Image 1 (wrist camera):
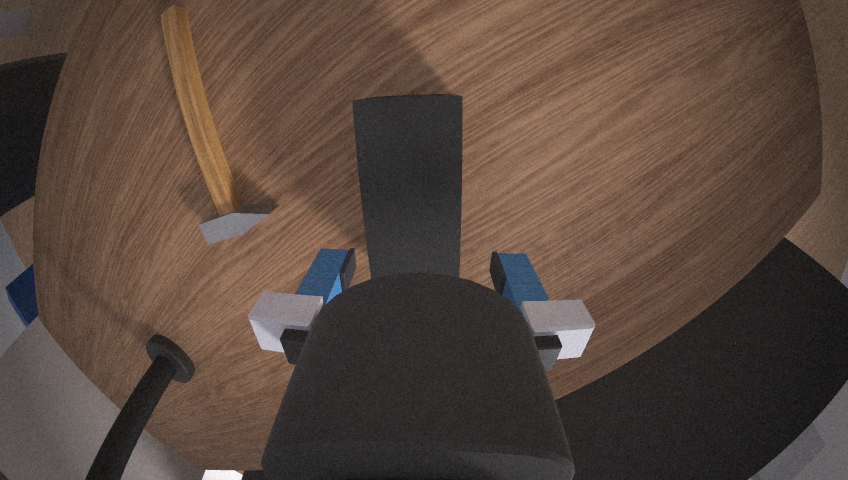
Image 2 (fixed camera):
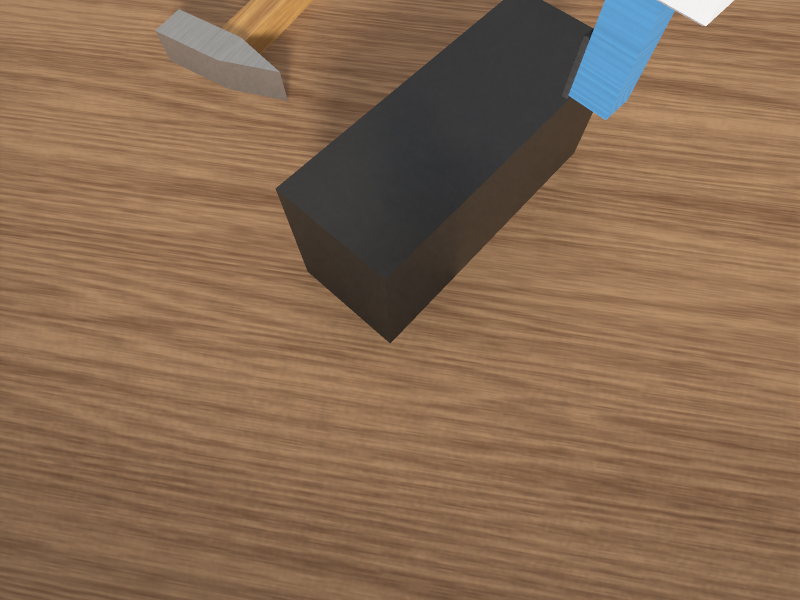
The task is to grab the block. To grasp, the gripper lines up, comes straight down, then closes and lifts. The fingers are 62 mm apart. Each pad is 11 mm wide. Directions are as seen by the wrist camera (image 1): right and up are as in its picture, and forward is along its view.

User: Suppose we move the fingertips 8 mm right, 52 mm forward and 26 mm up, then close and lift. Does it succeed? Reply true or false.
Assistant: false

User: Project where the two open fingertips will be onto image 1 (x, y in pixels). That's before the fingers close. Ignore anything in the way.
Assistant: (386, 211) and (485, 214)

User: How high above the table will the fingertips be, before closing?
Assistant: 44 mm

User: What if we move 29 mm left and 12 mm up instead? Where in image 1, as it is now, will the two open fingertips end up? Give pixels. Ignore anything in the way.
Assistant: (297, 231) and (427, 234)

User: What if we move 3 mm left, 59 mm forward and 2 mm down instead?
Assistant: (371, 256) and (466, 258)

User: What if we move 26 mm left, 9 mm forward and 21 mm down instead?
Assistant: (310, 296) and (432, 302)

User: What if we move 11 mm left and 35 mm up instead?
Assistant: (333, 182) and (466, 184)
